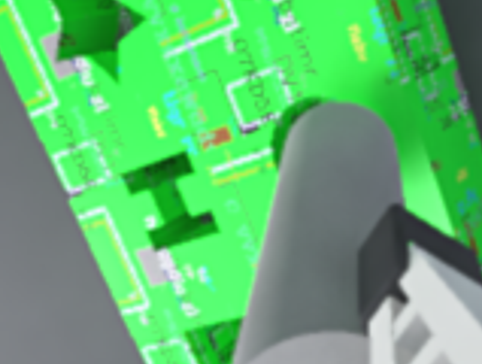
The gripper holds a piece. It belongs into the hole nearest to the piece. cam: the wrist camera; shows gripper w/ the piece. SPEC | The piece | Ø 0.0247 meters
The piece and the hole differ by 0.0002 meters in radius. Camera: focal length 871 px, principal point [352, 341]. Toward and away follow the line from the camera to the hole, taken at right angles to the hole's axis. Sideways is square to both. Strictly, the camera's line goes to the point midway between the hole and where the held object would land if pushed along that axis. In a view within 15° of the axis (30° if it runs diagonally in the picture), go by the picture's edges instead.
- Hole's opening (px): [320, 152]
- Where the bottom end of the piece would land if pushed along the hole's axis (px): [349, 152]
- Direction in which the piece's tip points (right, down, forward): [0.00, -0.46, 0.89]
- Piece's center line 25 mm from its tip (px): [339, 193]
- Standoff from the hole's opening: 5.3 mm

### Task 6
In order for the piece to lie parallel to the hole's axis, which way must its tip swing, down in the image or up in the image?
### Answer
Down

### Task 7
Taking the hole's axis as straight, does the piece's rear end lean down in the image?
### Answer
Yes

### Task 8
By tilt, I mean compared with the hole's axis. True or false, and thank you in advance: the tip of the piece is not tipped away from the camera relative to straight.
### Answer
False

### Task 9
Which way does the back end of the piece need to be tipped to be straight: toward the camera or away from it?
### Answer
The back end needs to be tipped away from the camera.

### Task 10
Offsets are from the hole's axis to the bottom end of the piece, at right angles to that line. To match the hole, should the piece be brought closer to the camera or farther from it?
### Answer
Farther
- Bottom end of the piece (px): [340, 158]

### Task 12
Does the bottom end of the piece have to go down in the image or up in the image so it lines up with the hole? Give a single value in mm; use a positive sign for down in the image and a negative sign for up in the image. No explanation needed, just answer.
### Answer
-3.4
